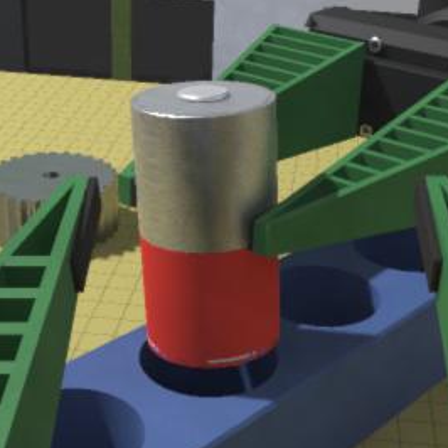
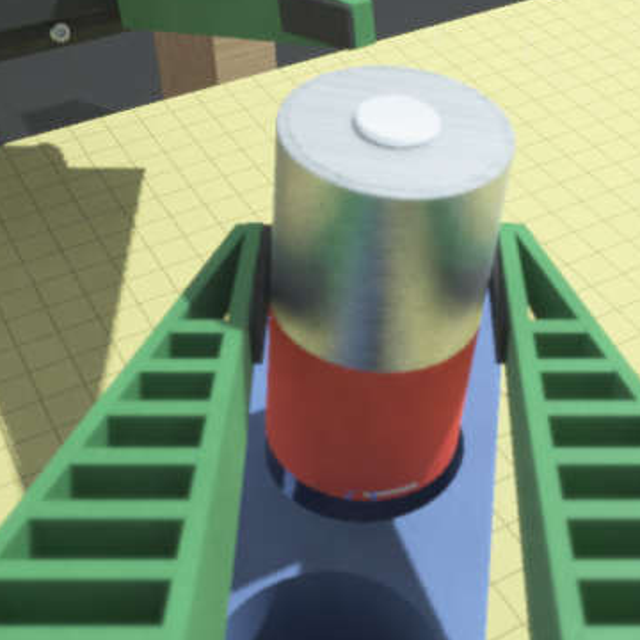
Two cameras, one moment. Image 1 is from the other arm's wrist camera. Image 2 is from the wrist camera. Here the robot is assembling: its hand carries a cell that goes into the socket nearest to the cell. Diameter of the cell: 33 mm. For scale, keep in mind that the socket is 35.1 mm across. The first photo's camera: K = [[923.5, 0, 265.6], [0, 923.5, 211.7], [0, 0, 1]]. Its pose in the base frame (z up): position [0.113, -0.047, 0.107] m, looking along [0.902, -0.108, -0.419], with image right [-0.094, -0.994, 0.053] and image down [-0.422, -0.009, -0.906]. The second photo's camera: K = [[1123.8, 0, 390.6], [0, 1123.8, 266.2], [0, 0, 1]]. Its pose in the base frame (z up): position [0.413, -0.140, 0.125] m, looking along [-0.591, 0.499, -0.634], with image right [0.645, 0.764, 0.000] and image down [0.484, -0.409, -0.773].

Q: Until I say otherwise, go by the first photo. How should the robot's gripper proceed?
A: Swing the cell's rear end 4° right and 4° towards the camera, pivoting on its tip. Shift the cell 1.1 mm left and 0.8 mm towards the camera. Then push it straight in.
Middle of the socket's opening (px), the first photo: [209, 355]
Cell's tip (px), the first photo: [213, 334]
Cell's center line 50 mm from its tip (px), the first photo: [205, 143]
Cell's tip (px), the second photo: [361, 425]
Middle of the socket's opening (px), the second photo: [364, 441]
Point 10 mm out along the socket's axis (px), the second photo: [363, 402]
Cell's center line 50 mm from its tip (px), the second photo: [389, 189]
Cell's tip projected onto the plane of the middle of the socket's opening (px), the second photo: [362, 447]
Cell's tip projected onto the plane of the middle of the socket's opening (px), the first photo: [213, 354]

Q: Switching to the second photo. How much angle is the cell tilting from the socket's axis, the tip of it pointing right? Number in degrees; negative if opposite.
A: -5

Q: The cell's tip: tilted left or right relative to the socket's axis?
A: Left
